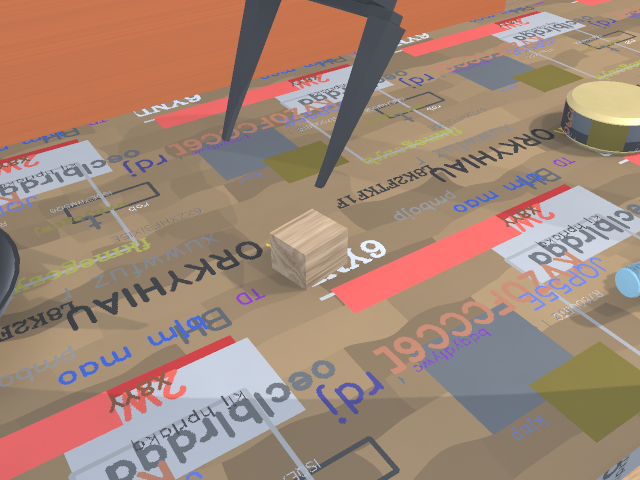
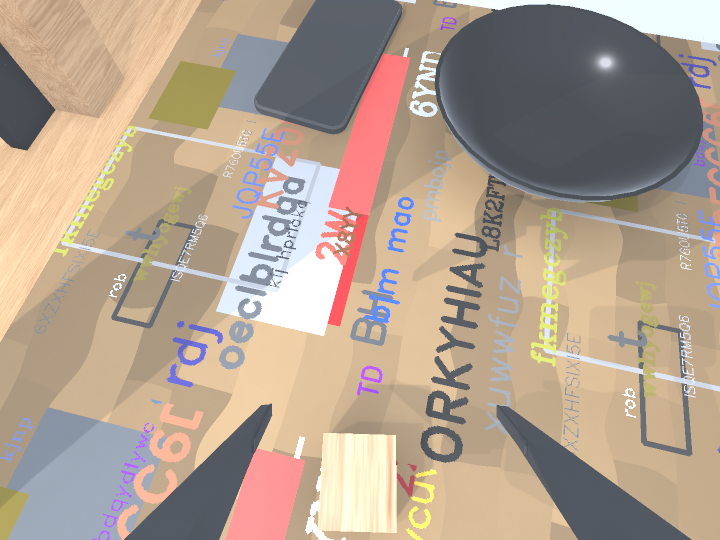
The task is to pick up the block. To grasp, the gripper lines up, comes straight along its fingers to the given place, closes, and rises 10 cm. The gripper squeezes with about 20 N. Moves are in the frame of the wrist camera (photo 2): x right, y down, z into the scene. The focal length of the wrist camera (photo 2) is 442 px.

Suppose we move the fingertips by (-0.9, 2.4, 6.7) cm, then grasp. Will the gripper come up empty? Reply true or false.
true

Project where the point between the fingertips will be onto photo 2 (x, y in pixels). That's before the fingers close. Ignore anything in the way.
(359, 415)
